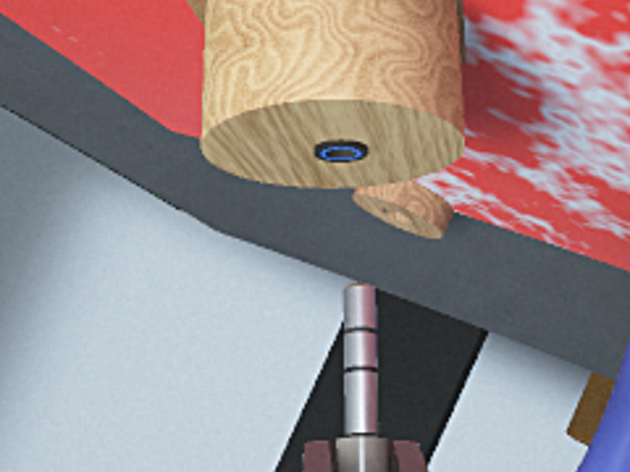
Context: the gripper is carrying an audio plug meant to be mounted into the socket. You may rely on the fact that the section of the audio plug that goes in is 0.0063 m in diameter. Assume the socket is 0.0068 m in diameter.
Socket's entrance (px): x=340, y=153
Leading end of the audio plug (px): x=359, y=285
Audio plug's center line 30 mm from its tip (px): x=362, y=439
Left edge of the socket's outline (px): x=324, y=154
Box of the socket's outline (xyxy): [324, 148, 357, 158]
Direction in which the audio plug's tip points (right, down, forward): [0.00, -0.99, 0.14]
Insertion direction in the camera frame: [0.00, -1.00, 0.04]
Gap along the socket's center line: 30.8 mm
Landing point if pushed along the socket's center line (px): x=356, y=136
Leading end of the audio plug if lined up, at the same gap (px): x=342, y=295
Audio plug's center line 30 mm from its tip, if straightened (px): x=360, y=440
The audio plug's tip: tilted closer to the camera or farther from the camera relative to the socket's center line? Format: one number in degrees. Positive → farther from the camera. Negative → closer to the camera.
6
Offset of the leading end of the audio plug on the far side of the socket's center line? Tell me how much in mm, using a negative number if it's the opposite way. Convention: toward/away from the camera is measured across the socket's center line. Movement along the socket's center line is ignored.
-10.4
